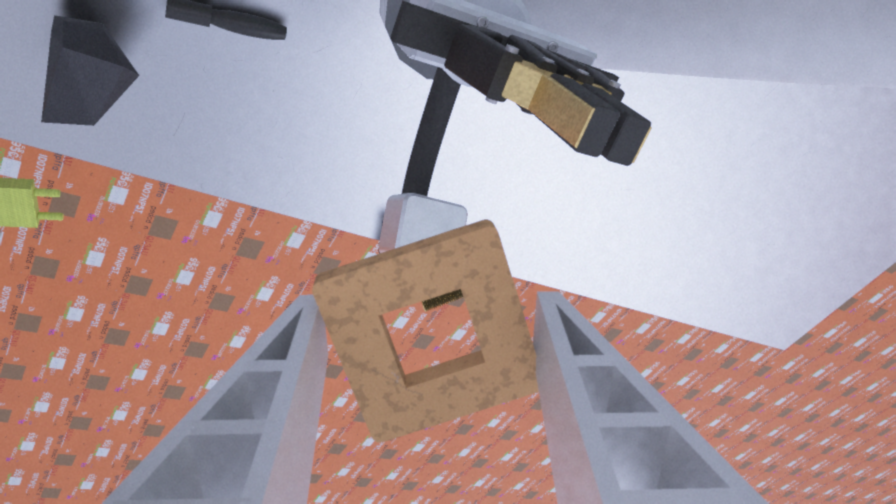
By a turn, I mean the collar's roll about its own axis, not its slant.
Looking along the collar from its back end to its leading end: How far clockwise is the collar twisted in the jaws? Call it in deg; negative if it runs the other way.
-17
